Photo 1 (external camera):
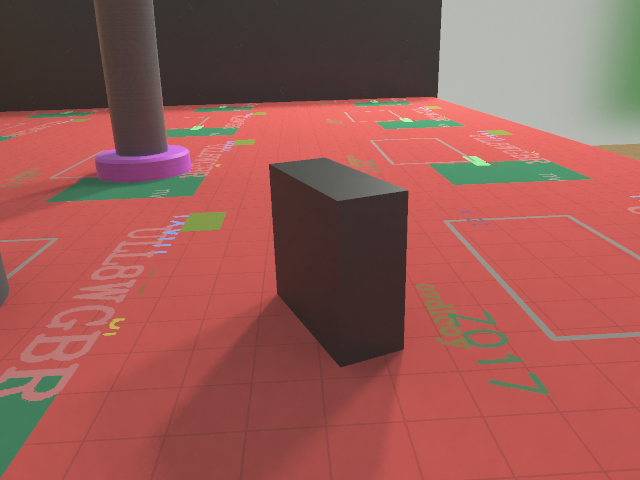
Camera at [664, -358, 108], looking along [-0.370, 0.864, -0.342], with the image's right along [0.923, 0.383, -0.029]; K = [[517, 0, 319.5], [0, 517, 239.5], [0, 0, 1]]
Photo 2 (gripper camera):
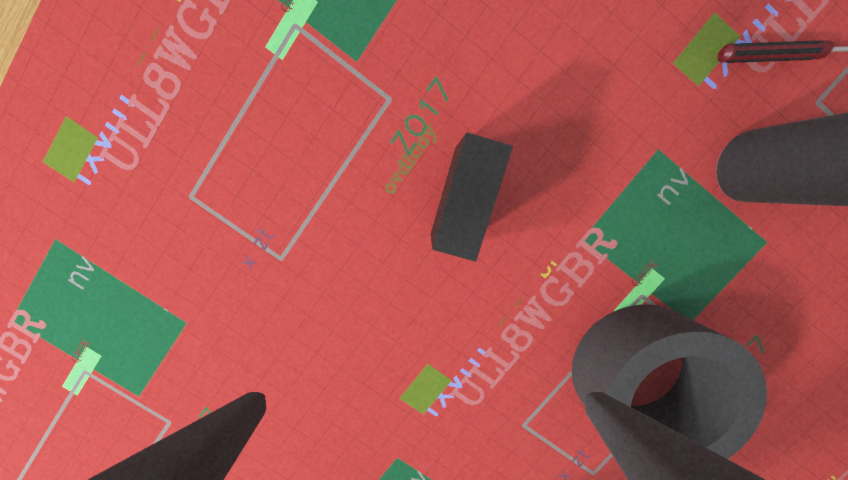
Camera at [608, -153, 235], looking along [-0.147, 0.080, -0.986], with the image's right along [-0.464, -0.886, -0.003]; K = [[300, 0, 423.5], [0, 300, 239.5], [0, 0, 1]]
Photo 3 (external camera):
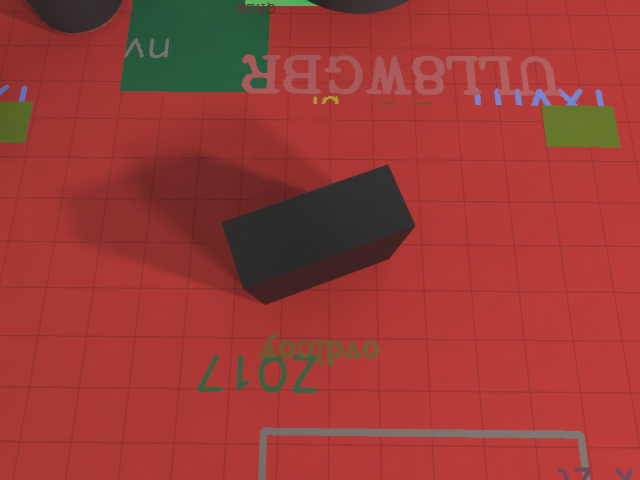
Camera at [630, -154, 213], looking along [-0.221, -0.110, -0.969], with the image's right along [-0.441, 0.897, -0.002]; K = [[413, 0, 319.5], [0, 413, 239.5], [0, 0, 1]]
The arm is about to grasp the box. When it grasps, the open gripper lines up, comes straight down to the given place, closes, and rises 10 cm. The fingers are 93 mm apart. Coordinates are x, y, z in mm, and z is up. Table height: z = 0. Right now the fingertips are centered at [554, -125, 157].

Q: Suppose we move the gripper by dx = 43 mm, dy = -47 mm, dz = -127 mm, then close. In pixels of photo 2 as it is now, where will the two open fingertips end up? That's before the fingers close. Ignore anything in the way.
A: [387, 191] and [525, 190]

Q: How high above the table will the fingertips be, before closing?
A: 30 mm

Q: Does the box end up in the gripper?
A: Yes
